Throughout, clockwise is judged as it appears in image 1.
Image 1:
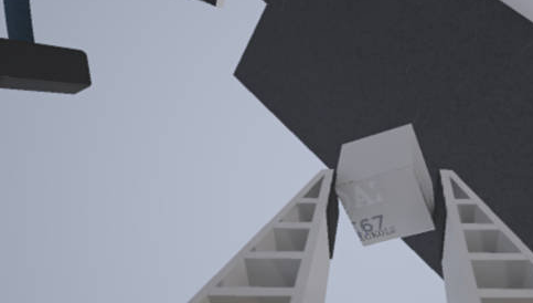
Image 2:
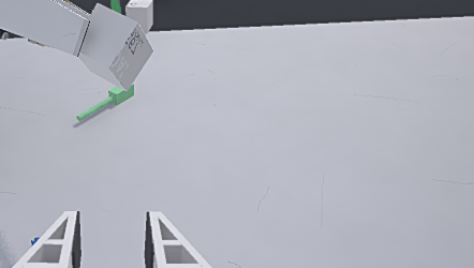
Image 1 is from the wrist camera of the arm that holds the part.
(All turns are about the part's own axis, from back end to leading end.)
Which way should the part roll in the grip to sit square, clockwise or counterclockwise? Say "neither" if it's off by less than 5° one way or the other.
clockwise
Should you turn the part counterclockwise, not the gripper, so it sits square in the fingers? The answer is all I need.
no
